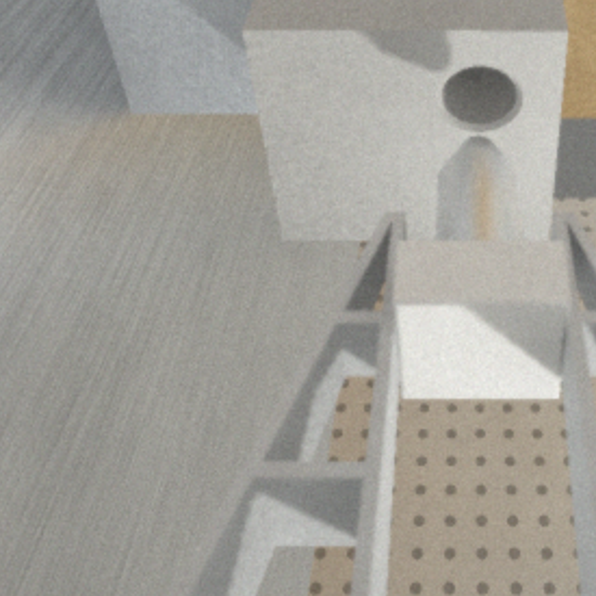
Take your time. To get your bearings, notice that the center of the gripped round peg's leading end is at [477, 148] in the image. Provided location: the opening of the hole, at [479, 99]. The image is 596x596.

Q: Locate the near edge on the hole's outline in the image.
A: [478, 69]

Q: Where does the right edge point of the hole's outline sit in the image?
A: [517, 98]

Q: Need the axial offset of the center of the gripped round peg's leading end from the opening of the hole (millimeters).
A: 11

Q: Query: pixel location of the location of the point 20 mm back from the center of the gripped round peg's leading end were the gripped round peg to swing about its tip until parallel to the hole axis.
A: [479, 245]

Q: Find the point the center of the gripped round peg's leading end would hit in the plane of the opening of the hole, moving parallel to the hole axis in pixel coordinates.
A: [477, 102]

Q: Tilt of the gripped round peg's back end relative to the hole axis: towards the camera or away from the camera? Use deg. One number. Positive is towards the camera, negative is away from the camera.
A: 0

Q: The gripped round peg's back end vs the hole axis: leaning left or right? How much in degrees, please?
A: 0°

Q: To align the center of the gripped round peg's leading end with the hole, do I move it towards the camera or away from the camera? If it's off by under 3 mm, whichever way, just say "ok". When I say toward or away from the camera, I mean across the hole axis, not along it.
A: ok
